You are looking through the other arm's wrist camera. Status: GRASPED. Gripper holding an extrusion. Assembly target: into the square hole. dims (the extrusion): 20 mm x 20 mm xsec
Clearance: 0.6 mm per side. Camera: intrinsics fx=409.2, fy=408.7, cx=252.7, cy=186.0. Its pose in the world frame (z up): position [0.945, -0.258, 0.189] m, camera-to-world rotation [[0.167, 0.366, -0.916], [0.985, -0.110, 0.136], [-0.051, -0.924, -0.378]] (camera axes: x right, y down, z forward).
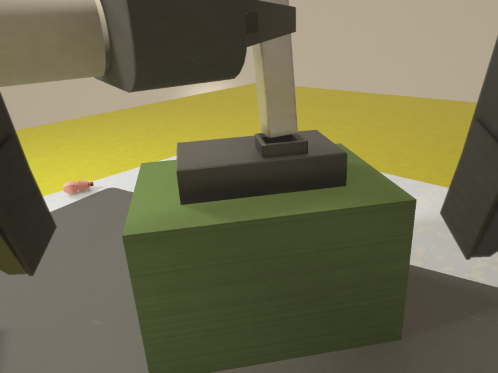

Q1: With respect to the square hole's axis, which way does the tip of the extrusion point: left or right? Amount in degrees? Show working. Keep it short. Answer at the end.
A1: Tip at [279, 131]
50 mm back along its center line: [272, 54]
If it were straight, that would be at [277, 53]
The difference has a component of 4.7 px left
At about 1.61 px/mm, that's 4.7 / 1.61 = 2.9 mm
Its tail end leans asin(2.9 / 50) = 3° that way, so its tip points right
=> right, 3°
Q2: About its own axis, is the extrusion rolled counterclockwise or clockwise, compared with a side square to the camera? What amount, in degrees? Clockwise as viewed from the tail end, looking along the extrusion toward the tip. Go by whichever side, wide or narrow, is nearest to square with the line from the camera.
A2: counterclockwise, 18°
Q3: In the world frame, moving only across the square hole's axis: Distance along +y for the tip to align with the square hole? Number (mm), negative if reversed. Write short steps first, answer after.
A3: Move right ≈ 0.7 mm, along [0.22, 0.98, 0.00]
Move to the far side ≈ -5.2 mm, along [-0.98, 0.22, 0.00]
y: 0.7 × 0.98 + -5.2 × 0.22 = -0.5 mm
=> -0.5
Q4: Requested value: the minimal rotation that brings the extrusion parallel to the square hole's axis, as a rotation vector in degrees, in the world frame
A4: [-3, 0, 0]
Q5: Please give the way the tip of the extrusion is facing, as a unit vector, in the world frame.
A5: [0.00, 0.06, -1.00]
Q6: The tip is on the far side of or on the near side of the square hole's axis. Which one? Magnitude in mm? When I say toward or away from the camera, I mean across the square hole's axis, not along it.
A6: Unclear from this view: probably between 2.0 mm to the far side and 13.0 mm to the far side. I'd look again from closer, or from another side.
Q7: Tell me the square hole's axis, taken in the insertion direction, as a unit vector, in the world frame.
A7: [0.00, 0.00, -1.00]
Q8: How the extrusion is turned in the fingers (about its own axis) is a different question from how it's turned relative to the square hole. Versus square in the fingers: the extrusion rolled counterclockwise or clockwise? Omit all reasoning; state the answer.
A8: clockwise
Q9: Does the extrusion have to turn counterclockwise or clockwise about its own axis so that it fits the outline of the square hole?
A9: clockwise
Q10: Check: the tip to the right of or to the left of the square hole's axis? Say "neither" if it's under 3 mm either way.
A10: neither
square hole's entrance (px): [280, 136]
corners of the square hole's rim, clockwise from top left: [261, 134], [291, 131], [300, 139], [267, 142]
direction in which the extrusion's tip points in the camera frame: [0.11, 0.92, 0.39]
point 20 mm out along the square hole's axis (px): [279, 106]
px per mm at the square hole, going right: 1.5
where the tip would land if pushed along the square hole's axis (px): [279, 134]
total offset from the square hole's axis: 5.2 mm
